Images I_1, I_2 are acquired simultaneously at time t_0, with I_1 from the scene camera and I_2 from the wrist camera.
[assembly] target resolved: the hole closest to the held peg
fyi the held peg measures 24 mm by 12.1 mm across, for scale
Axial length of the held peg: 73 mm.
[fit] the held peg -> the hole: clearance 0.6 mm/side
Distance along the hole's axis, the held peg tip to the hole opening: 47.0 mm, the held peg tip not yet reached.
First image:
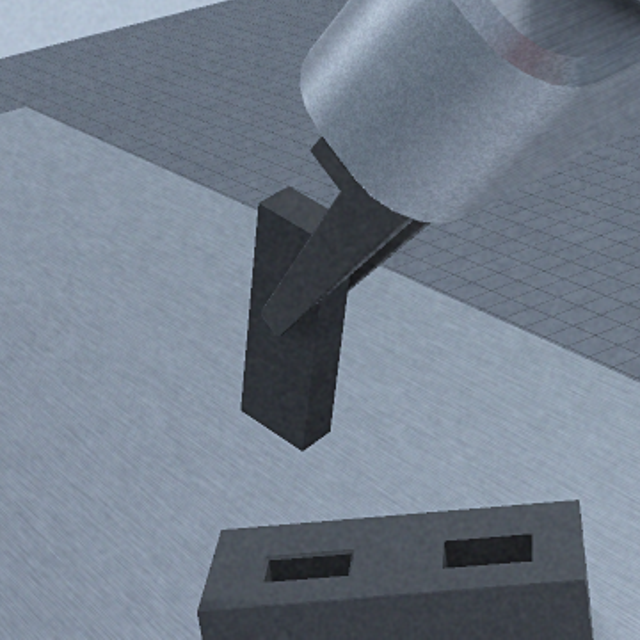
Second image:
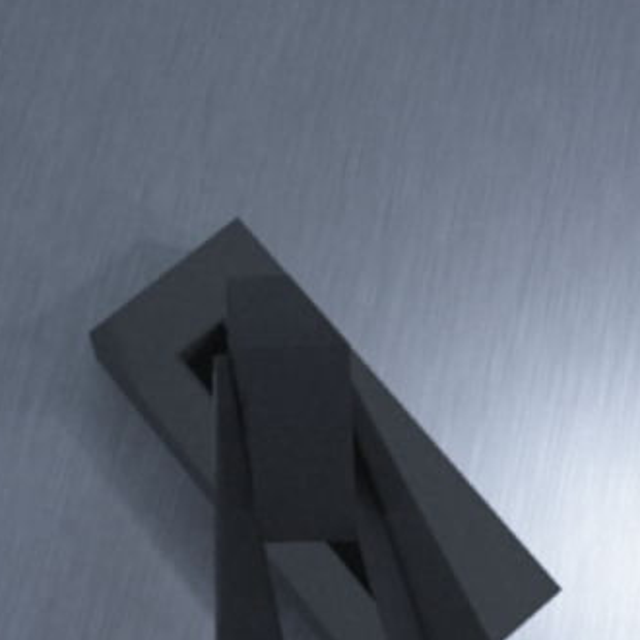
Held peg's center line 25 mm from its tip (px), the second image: (270, 364)
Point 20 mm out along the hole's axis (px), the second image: (241, 364)
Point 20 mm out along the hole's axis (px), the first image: (297, 506)
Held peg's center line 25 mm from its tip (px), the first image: (292, 354)
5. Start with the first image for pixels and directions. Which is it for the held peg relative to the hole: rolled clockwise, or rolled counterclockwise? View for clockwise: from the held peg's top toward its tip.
Clockwise
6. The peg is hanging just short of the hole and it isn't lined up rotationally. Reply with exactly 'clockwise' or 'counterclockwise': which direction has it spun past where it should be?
clockwise
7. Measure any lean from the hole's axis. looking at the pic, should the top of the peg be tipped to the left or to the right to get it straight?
left
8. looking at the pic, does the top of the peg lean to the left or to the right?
right
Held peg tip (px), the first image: (285, 421)
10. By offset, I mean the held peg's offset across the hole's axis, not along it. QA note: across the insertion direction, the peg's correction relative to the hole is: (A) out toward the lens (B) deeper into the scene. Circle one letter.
A
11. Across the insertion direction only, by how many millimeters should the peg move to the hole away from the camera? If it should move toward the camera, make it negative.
-1.2 mm
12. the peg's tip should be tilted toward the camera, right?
yes
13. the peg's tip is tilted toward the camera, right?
no
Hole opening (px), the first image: (307, 565)
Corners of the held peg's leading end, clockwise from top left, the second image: (225, 277), (289, 274), (294, 398), (231, 400)
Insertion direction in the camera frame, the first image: [0.13, 0.94, 0.33]
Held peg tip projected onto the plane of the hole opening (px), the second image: (238, 375)
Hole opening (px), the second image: (233, 377)
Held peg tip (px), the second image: (259, 338)
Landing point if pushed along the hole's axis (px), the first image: (308, 563)
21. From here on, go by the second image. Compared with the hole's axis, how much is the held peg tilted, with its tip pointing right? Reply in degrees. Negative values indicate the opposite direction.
3
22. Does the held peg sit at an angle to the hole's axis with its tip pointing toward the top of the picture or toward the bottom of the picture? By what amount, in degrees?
21 degrees up
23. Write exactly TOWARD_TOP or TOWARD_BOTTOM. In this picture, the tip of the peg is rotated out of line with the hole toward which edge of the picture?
TOWARD_TOP
